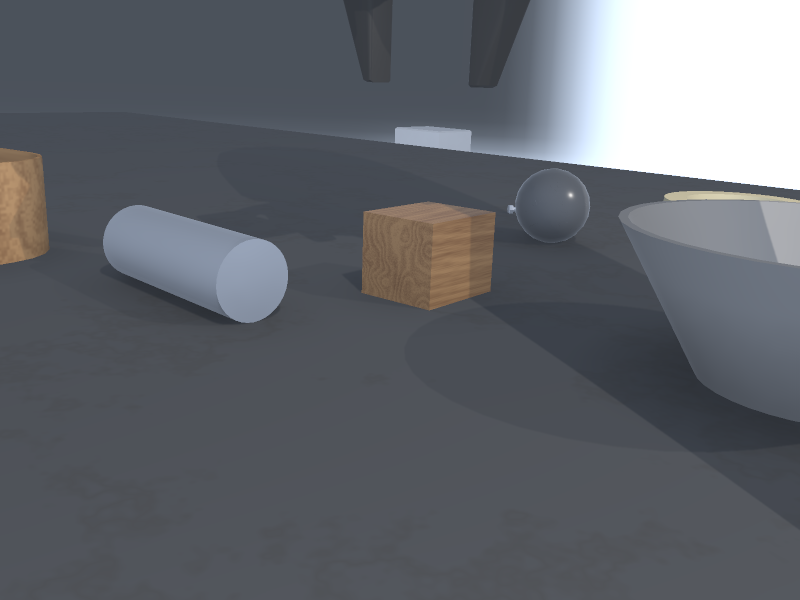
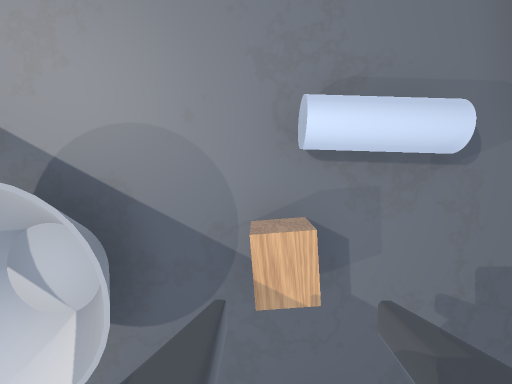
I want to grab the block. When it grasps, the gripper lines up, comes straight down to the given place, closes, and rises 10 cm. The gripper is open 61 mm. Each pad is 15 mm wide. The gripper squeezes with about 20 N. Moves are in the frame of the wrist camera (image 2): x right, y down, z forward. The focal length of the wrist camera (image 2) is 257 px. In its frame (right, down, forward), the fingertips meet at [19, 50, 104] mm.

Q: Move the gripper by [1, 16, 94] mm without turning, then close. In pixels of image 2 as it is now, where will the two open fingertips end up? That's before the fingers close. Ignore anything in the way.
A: [241, 277] and [321, 277]

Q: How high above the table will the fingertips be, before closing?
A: 9 mm

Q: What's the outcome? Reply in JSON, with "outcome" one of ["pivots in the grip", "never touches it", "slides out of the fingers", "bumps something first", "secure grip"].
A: {"outcome": "secure grip"}

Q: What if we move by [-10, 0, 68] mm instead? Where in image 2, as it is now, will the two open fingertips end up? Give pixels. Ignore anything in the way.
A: [223, 267] and [314, 267]

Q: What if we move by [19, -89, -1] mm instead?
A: [272, 94] and [424, 94]
